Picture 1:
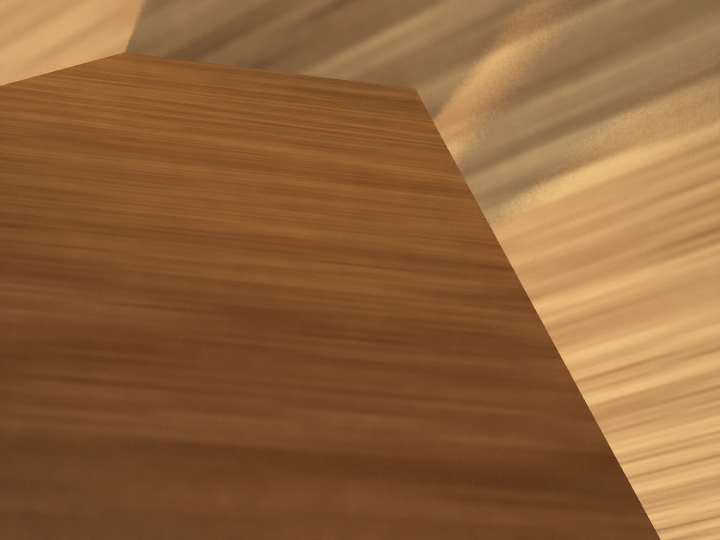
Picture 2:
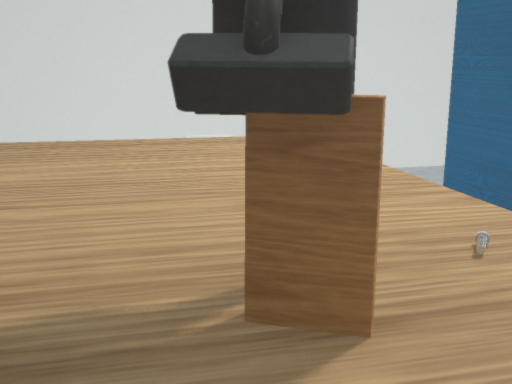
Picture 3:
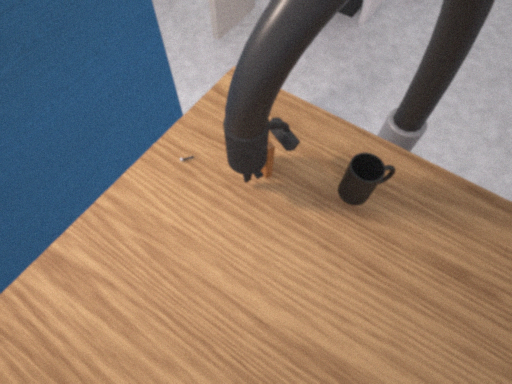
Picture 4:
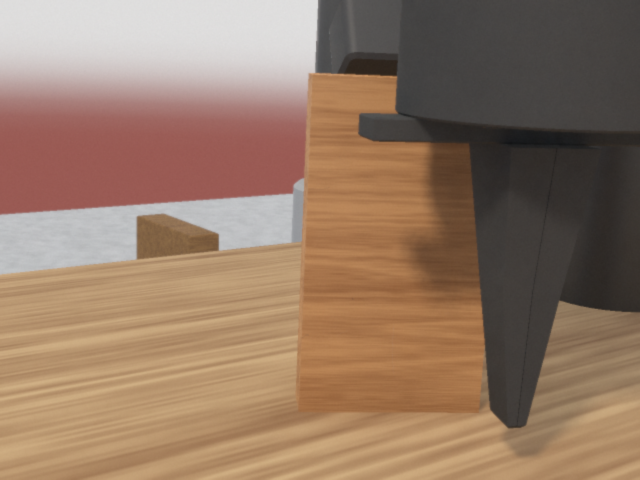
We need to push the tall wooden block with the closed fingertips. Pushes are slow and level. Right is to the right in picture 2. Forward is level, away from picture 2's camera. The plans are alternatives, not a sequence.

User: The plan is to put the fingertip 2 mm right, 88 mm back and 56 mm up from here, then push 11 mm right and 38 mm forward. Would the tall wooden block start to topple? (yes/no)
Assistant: yes

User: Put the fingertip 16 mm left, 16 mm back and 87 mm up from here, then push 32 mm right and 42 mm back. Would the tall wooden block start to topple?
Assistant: Yes.
